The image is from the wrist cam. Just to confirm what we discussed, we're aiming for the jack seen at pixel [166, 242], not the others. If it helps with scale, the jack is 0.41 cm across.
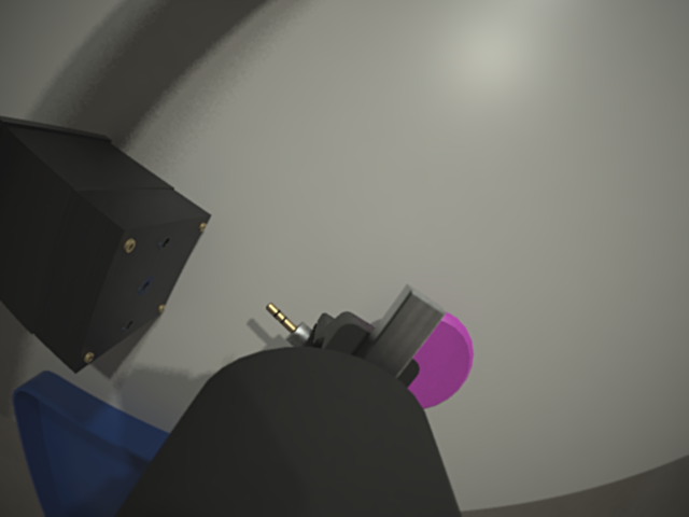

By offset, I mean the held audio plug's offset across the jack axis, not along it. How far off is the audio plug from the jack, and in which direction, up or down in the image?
2.3 mm up
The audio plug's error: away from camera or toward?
Away from the camera.
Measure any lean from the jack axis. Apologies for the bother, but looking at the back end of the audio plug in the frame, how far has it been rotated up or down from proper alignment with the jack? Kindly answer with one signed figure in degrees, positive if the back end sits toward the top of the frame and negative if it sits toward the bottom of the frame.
-12°
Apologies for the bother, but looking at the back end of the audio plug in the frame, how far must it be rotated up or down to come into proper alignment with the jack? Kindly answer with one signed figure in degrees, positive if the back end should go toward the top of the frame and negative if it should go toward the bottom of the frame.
+12°
